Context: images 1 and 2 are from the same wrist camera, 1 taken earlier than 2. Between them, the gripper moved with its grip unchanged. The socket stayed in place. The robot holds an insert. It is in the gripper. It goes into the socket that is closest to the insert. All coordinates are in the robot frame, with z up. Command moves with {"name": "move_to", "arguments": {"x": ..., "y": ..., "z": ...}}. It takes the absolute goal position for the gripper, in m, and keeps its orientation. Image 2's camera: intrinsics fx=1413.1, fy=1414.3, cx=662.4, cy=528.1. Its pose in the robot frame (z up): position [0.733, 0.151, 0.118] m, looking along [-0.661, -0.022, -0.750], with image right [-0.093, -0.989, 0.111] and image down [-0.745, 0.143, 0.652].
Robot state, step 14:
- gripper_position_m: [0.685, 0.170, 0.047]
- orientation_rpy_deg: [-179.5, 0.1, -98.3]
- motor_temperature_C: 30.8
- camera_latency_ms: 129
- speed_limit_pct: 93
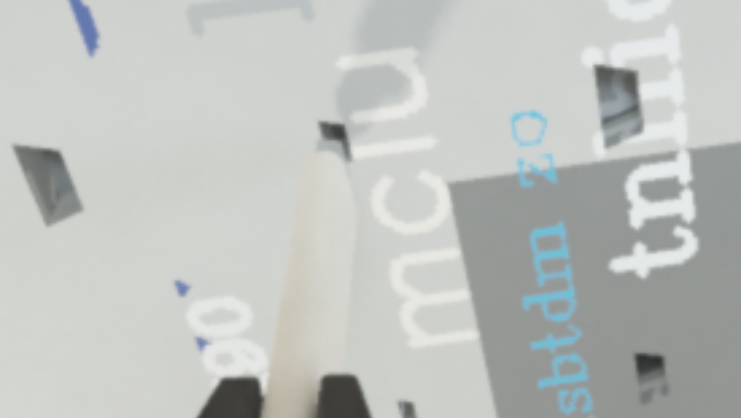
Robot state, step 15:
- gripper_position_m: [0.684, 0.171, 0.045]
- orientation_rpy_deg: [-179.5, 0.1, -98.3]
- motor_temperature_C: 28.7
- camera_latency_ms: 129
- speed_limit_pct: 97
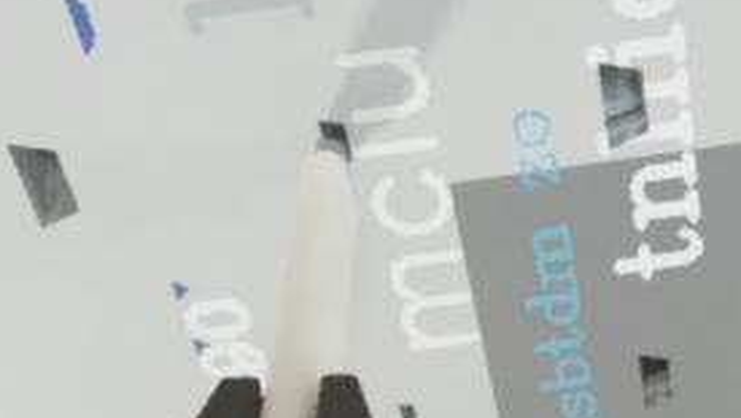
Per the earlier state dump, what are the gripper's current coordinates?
[0.684, 0.171, 0.045]
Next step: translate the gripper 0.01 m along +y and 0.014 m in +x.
{"name": "move_to", "arguments": {"x": 0.698, "y": 0.181, "z": 0.045}}
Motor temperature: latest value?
28.7 C
